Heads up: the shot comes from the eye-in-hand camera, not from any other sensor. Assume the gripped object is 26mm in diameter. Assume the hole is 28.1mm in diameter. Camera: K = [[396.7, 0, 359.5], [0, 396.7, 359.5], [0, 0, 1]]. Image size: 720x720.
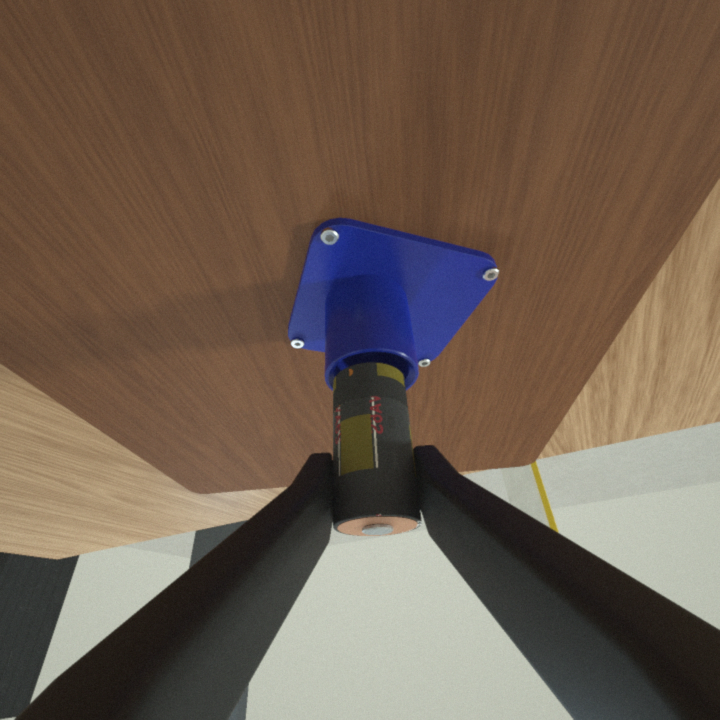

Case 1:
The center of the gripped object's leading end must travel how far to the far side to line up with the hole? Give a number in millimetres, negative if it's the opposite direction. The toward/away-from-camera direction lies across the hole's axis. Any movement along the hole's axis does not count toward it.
0
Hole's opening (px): (371, 377)
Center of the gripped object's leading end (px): (368, 382)
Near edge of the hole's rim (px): (370, 355)
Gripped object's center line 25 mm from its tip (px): (372, 446)
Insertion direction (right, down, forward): [-0.05, -0.81, 0.59]
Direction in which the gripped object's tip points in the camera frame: [-0.04, -0.81, 0.58]
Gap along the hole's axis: 2 mm
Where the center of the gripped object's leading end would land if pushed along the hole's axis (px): (368, 377)
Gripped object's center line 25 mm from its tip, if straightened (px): (373, 446)
